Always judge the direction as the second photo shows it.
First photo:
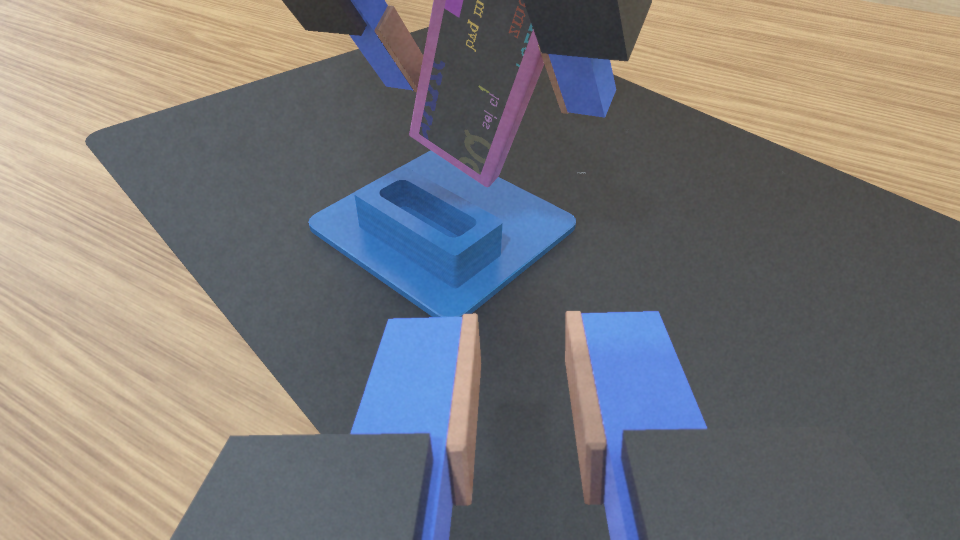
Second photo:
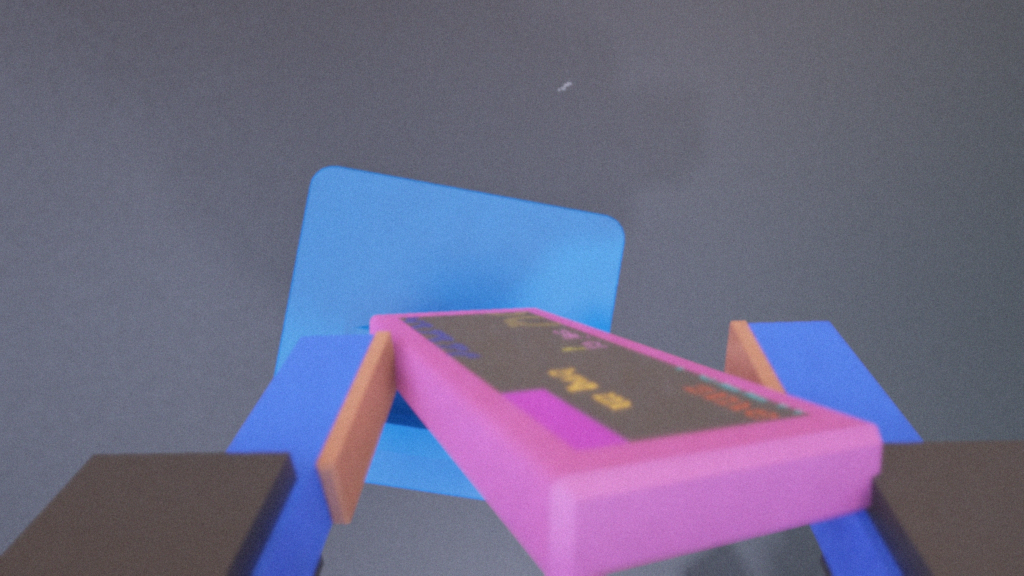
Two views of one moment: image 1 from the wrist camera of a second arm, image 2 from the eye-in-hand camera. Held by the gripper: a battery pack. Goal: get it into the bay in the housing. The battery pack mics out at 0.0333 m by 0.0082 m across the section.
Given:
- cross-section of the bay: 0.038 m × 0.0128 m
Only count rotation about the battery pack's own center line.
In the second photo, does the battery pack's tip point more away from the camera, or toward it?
away

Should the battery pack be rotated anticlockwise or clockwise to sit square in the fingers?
anticlockwise
